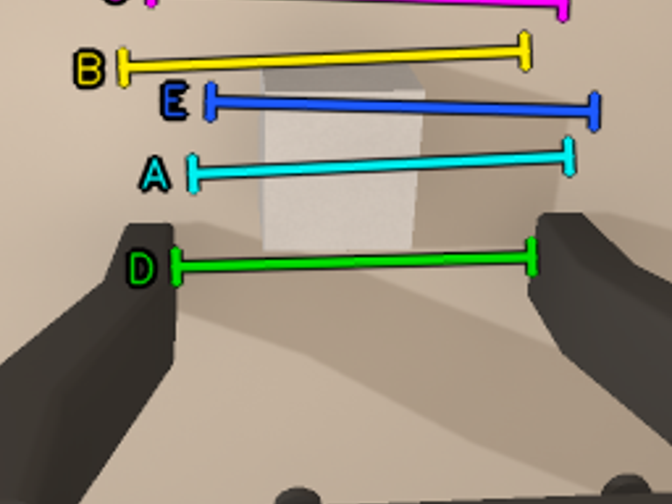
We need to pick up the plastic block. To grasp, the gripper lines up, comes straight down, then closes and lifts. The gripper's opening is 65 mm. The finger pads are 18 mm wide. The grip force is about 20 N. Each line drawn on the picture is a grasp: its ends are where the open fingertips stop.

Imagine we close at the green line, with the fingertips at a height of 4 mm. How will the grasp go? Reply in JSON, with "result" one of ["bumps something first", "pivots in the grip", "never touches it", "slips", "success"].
{"result": "never touches it"}
